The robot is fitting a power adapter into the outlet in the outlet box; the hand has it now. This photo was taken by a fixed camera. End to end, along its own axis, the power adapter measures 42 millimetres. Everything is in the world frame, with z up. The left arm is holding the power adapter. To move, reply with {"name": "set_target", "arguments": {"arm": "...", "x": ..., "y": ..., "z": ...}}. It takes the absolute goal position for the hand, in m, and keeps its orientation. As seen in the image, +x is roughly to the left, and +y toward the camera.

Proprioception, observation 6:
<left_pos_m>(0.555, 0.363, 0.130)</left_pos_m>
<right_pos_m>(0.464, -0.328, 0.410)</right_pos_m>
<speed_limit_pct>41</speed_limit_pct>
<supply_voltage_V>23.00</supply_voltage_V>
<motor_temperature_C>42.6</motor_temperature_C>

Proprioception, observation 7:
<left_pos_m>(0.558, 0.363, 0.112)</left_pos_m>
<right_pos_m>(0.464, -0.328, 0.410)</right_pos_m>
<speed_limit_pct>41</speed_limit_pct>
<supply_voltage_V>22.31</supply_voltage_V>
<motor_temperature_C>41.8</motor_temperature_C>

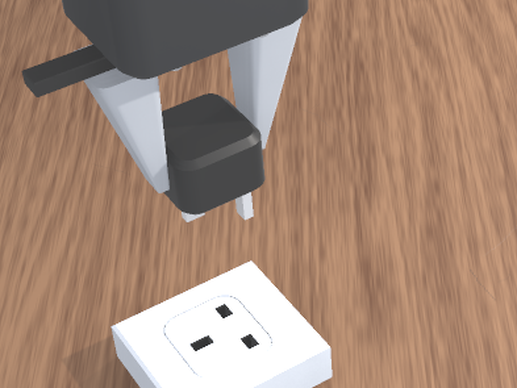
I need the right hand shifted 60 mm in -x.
{"name": "set_target", "arguments": {"arm": "right", "x": 0.404, "y": -0.328, "z": 0.410}}
